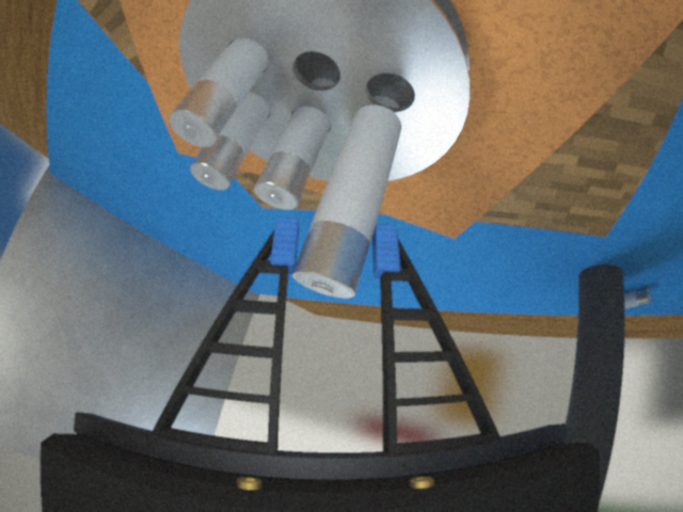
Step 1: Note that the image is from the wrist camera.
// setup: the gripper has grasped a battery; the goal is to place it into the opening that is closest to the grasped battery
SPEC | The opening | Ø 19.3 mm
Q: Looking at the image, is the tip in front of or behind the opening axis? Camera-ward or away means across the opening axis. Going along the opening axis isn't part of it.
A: behind
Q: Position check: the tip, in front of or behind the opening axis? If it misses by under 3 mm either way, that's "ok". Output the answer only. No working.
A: behind
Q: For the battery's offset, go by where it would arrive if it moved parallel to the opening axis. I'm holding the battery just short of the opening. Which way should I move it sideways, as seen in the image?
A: Right.
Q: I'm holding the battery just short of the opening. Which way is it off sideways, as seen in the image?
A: Left.
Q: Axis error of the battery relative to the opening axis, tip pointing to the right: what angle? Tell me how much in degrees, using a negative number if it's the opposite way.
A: +1
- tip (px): (378, 123)
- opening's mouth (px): (390, 93)
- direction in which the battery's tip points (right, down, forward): [0.29, -0.89, 0.36]
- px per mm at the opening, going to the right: 2.7
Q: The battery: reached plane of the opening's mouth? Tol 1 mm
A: no
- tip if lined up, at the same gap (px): (384, 111)
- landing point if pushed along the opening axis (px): (383, 105)
